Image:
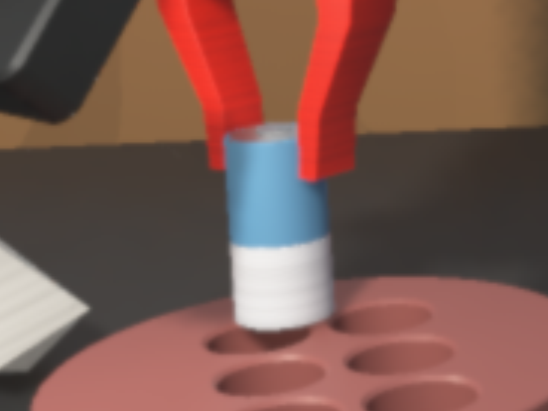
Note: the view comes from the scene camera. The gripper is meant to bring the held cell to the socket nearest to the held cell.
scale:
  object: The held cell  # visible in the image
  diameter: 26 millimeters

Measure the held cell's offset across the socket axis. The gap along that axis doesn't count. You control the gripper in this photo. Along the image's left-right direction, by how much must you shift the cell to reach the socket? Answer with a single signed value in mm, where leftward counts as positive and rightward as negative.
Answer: +7.5 mm
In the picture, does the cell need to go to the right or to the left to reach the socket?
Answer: It needs to go to the left.
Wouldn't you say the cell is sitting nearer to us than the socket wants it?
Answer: No
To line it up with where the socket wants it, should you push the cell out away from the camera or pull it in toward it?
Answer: Pull in
